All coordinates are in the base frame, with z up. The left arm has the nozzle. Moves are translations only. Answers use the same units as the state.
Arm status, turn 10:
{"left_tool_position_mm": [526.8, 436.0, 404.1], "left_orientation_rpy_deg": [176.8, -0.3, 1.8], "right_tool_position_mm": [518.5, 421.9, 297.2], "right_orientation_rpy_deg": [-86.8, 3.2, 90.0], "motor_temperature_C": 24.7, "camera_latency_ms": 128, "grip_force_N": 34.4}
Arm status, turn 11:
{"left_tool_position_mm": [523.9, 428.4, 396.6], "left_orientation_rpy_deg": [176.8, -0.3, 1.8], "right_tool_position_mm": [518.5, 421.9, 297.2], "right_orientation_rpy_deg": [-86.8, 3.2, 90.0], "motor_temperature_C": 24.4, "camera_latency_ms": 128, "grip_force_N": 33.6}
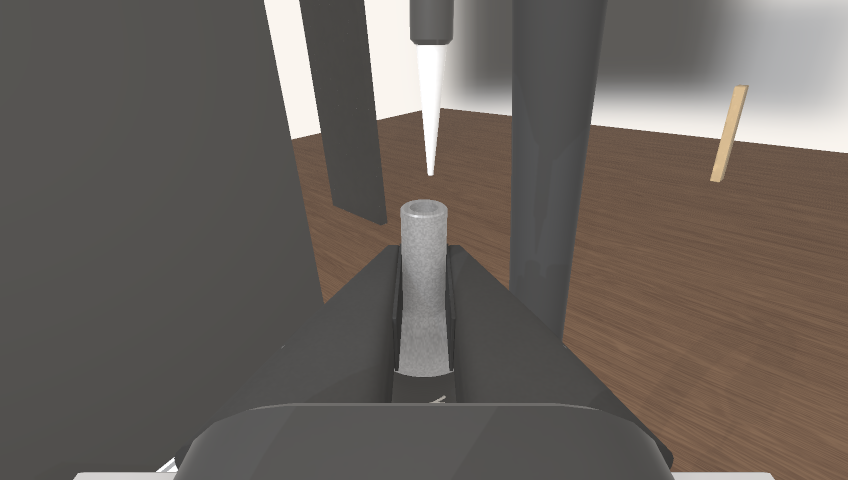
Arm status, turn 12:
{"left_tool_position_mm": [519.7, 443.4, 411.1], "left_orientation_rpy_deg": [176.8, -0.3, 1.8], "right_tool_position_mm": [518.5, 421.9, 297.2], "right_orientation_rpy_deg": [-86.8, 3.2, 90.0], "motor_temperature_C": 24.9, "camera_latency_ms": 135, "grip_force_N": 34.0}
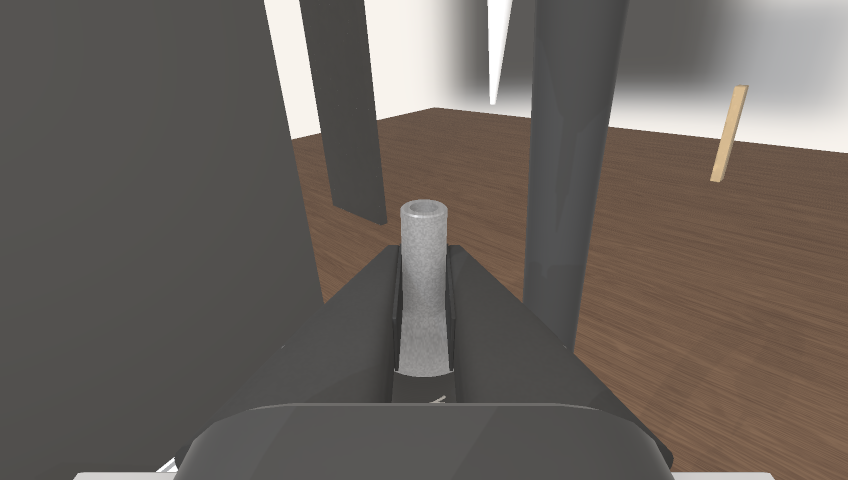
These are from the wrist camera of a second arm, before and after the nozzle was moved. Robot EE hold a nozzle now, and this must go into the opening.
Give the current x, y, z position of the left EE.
[519.7, 443.4, 411.1]
